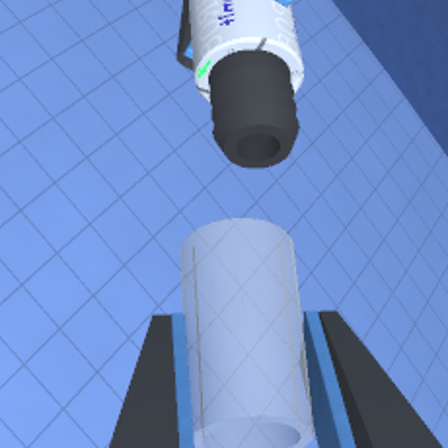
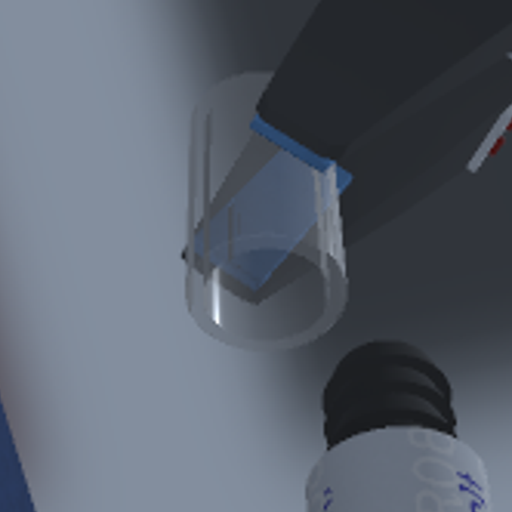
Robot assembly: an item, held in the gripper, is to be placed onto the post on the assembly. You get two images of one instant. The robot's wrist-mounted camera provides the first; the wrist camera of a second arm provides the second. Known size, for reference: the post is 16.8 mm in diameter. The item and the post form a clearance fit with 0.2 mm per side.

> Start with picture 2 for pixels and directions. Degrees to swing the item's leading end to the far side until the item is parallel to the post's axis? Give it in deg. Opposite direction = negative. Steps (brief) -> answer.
Leading end at (266, 296)
30 mm back along its center line: (261, 165)
If it were straight, that would be at (261, 165)
The difference has a component of 0.0 px to the near side
At about 5.19 px/mm, that's 0.0 / 5.19 = 0.0 mm
Its rear end leans asin(0.0 / 30) = 0° that way
Answer: 0

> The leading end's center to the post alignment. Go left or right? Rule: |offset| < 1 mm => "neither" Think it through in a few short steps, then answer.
Leading end at (266, 296), post at (384, 375)
Gap along the axis ≈ 13.7 mm
Pushed straight on, it lands at (269, 366)
Its miss has a component of 114.3 px left
Scale that way ≈ 7.71 px/mm
Offset = 114.3 / 7.71 = 14.8 mm
Answer: right

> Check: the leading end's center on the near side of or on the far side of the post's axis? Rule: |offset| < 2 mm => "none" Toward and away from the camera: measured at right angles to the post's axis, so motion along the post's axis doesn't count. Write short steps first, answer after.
Picture 2: leading end at (266, 296), post at (384, 375)
Picture 1: leading end at (236, 249), post at (258, 147)
Let g be the gap along the axis, d the offset away from picture 2's camera, and s the offset to the right in picture 2
s ≈ -14.8 mm
In picture 2 it looks 12.6 mm out along the axis: 0.72 g - 0.69 d - 0.04 s = 12.6
In picture 1 it looks -6.4 mm across the axis (right is positive): -0.8 d + 0.6 s = -6.4
Solving: g = 13.7 mm, d = -3.1 mm
Answer: near side
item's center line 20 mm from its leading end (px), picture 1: (244, 340)
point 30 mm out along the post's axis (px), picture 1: (273, 281)
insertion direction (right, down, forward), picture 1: [-0.02, -0.92, 0.39]
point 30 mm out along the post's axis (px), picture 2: (367, 230)
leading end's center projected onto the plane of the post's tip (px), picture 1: (231, 193)
